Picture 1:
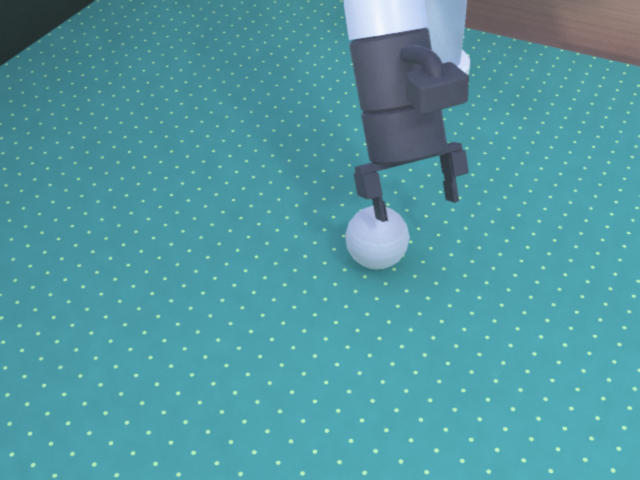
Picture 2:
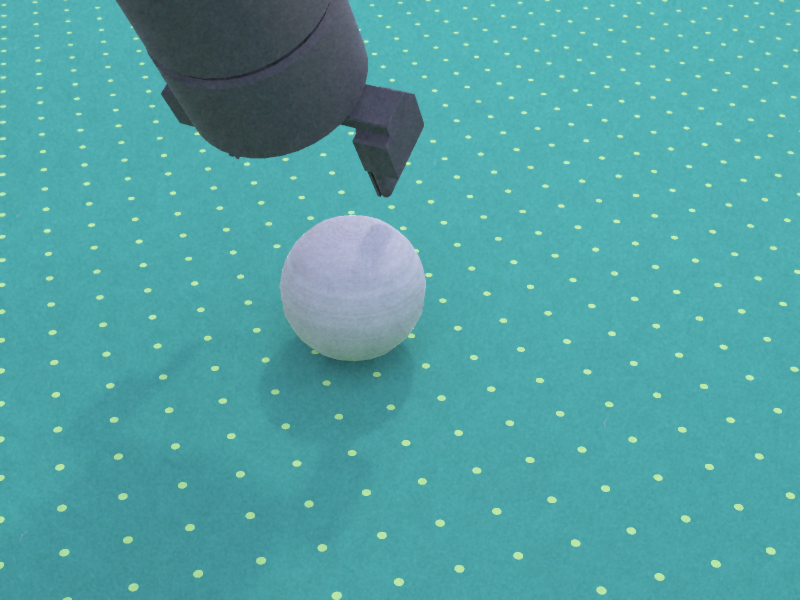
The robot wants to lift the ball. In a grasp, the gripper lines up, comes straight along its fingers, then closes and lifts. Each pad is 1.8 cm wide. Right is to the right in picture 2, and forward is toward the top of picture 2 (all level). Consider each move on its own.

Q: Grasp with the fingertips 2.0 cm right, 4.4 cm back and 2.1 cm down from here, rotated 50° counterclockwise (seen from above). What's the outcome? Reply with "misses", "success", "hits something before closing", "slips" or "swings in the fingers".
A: slips

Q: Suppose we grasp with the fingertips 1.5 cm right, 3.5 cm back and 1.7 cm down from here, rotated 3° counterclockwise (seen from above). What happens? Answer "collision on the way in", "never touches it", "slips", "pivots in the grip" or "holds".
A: slips
